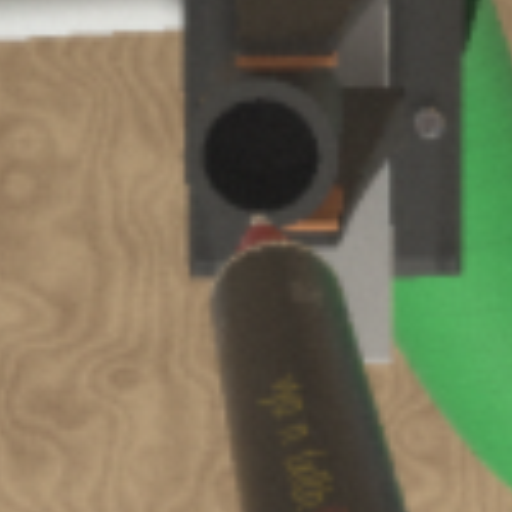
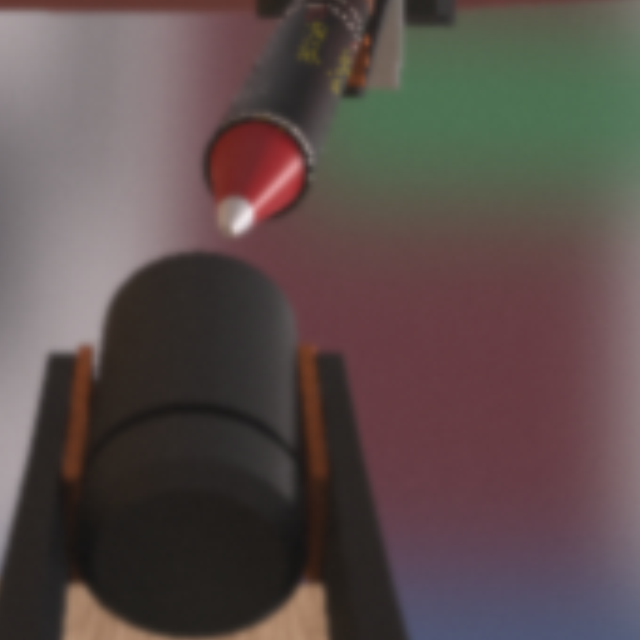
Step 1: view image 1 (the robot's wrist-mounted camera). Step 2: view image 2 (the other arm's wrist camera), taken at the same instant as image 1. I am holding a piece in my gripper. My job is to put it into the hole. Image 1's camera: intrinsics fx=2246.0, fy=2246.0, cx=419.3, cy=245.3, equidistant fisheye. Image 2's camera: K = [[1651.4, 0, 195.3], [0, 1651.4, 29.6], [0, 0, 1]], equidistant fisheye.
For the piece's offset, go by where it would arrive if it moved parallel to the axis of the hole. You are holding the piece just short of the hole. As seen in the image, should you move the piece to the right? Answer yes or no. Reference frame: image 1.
No

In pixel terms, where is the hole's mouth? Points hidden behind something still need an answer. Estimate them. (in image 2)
(199, 336)

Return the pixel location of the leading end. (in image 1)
(258, 220)

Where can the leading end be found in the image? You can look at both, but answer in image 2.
(227, 231)

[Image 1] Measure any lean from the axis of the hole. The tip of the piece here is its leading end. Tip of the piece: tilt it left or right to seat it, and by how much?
Right by 8°

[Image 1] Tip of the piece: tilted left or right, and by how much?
Left by 8°

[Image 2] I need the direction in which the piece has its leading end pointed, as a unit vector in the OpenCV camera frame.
[-0.18, 0.22, -0.96]

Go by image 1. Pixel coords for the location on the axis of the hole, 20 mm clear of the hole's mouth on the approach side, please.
(249, 193)

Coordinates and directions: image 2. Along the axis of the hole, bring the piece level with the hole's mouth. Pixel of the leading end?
(226, 345)

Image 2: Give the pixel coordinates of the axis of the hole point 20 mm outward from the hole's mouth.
(203, 232)

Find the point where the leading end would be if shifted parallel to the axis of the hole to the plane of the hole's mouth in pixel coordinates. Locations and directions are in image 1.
(269, 177)

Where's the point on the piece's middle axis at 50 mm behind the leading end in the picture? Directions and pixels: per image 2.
(287, 102)

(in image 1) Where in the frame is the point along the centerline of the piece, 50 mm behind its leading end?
(307, 445)

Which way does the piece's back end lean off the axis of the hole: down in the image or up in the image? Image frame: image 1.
down

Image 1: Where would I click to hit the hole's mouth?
(260, 156)

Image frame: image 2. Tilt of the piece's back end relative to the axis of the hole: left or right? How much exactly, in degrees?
right, 9°

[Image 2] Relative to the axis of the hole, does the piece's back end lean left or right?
right
